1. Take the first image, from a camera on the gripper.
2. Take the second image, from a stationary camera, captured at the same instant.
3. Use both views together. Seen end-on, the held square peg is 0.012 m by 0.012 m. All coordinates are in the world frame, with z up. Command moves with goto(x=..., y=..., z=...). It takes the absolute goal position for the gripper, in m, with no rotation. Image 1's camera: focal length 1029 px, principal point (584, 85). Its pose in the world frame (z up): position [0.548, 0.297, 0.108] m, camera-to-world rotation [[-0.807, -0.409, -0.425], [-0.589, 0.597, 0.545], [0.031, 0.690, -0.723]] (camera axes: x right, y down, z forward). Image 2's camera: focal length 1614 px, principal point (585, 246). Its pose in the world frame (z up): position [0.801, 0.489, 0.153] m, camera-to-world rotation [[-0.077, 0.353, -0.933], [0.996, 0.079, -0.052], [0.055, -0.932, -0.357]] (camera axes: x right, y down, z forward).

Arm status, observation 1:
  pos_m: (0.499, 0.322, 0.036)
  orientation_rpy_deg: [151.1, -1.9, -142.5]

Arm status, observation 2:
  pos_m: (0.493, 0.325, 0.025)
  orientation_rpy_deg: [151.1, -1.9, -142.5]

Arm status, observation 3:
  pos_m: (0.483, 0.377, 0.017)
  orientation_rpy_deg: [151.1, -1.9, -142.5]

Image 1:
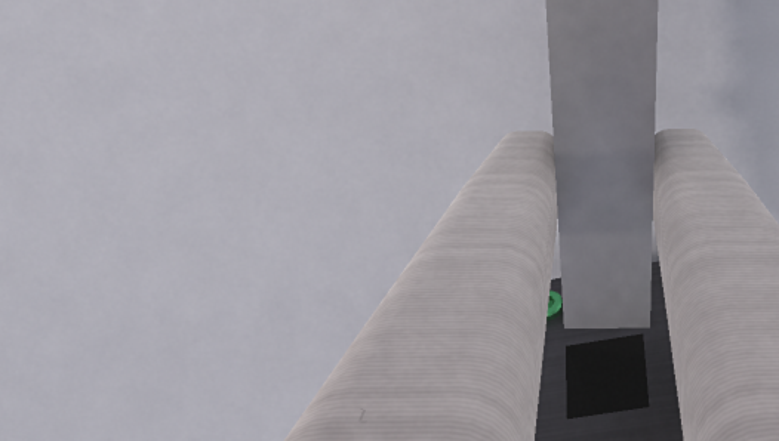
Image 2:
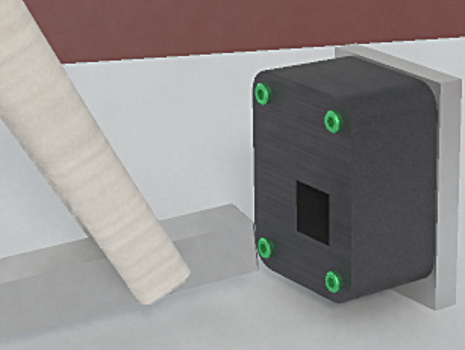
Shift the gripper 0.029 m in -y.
goto(x=0.483, y=0.348, z=0.017)
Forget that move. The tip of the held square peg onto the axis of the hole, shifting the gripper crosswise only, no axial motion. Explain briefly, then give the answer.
Now at (0.483, 0.377, 0.017)
Move by (0.002, 0.003, 0.003)
x: 0.483 + 0.002 = 0.485
y: 0.377 + 0.003 = 0.380
z: 0.017 + 0.003 = 0.020
Answer: goto(x=0.485, y=0.380, z=0.020)
